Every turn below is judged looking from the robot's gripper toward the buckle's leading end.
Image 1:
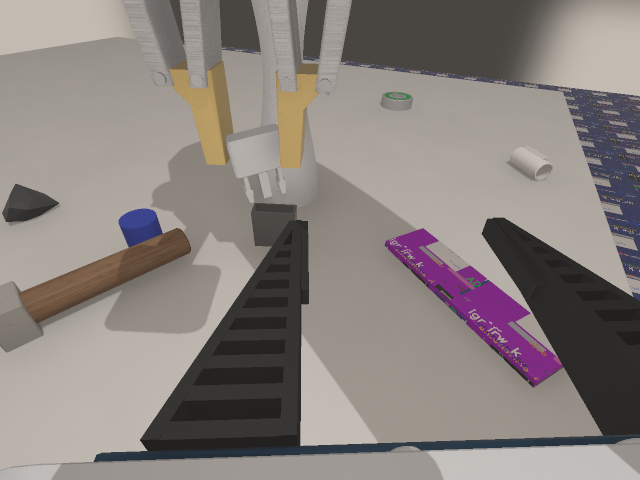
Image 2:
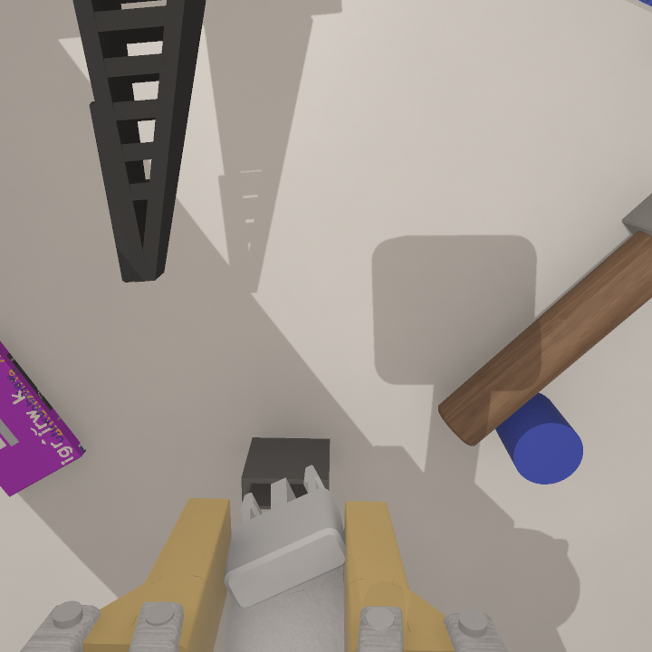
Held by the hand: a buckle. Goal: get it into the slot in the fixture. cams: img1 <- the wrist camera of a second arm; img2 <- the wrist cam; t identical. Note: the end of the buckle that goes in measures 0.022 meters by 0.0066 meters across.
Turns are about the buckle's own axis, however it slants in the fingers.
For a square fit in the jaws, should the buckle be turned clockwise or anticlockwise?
clockwise
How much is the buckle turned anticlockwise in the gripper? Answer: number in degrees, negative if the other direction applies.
25
